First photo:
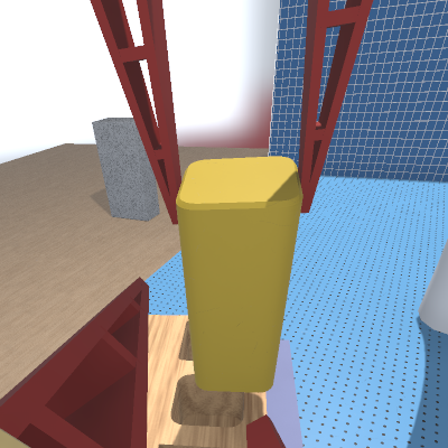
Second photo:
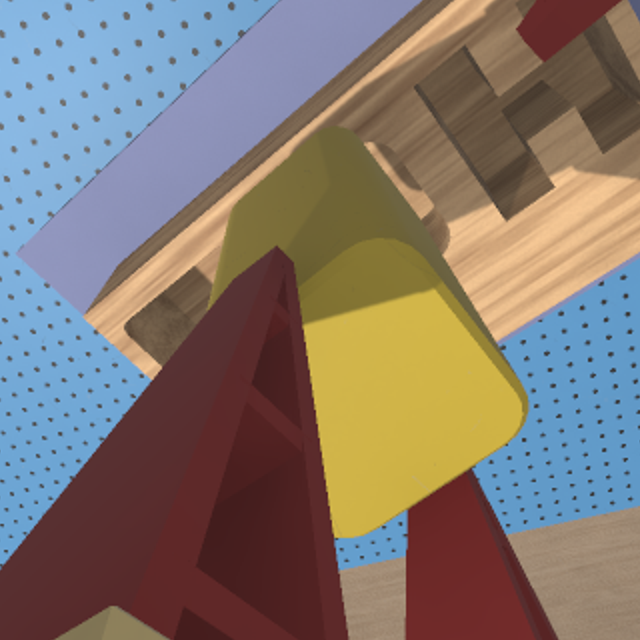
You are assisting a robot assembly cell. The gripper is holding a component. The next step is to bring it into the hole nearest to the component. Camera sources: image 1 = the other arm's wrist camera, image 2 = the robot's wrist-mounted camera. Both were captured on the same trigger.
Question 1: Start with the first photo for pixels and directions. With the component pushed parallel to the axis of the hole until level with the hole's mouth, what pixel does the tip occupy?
(233, 398)
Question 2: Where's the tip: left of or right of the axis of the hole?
right
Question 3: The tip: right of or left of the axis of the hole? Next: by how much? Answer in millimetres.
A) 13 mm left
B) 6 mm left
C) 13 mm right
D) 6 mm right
C
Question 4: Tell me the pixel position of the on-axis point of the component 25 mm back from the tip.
(235, 324)
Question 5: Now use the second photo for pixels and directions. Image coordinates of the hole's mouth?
(363, 231)
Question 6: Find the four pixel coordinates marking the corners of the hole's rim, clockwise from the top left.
(264, 220), (377, 128), (461, 242), (351, 319)
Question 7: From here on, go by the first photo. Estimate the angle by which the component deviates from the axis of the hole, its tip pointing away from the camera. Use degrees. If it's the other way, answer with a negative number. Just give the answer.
+6
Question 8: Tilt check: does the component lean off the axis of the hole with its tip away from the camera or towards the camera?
away
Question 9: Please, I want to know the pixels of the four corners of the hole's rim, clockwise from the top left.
(179, 373), (244, 376), (243, 428), (168, 424)
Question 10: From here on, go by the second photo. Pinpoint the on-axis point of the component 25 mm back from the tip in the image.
(334, 264)
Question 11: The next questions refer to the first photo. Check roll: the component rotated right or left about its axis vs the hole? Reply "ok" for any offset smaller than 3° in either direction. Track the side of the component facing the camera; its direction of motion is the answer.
ok
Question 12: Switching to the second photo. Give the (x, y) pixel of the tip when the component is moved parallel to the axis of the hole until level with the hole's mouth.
(329, 195)
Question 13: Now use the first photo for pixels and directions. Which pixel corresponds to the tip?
(234, 364)
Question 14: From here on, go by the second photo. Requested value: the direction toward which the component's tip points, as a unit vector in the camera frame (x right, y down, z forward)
[-0.06, -0.50, 0.87]
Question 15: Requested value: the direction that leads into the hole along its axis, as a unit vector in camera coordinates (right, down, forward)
[0.03, -0.56, 0.83]
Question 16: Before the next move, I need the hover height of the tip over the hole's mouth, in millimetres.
24
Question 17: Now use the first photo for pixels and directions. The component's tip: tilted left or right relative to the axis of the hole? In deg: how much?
0°
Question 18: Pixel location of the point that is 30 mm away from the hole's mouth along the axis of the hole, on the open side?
(206, 354)
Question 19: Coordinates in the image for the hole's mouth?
(208, 398)
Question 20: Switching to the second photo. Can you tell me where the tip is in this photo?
(327, 228)
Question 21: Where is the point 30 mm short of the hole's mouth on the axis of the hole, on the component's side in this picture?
(365, 278)
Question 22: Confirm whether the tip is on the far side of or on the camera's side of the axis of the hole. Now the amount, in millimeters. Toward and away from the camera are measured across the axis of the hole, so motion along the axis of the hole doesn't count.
10 mm to the camera's side
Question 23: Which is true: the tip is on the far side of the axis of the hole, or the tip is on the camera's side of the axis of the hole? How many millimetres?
10 mm to the camera's side
